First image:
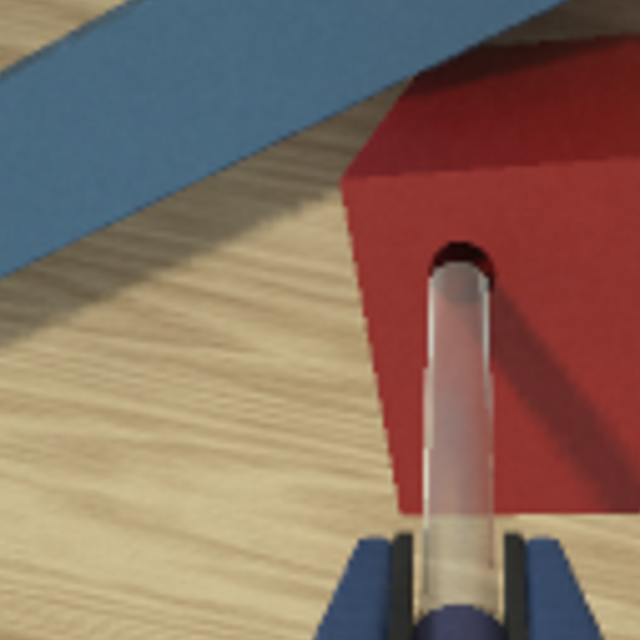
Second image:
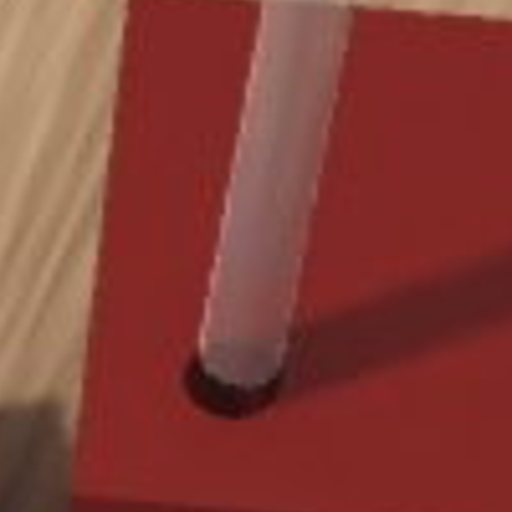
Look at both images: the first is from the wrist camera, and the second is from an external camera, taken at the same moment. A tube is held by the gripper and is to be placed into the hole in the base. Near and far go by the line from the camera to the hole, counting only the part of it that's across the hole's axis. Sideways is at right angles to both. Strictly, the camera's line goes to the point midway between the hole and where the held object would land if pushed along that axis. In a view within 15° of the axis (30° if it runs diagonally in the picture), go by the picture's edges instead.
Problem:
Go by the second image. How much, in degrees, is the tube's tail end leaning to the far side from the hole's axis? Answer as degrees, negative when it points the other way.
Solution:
+10
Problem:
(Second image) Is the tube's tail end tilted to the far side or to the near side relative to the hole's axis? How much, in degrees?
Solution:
Far side, 10°
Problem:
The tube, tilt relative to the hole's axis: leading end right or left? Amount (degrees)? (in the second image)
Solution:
Left, 5°
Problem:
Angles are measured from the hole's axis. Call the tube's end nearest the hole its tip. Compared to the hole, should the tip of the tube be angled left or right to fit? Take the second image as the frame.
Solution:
Right.
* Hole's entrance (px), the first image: (462, 273)
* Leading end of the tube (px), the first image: (458, 285)
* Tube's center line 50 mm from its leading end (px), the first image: (458, 468)
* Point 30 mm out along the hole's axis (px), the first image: (420, 360)
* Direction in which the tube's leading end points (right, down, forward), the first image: [0.00, -0.63, 0.78]
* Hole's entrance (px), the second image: (232, 379)
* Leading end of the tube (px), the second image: (238, 361)
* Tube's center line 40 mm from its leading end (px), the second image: (296, 68)
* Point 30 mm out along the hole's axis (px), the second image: (246, 201)
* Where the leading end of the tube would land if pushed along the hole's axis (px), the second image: (237, 380)
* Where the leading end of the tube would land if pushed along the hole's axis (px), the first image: (462, 276)
